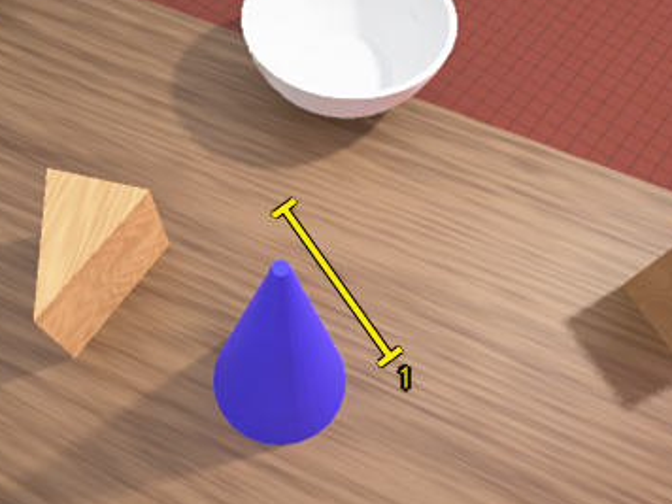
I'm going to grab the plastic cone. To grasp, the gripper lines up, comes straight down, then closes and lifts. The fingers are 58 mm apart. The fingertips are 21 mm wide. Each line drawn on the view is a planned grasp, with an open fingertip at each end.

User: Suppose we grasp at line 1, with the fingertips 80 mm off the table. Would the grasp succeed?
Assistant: No.
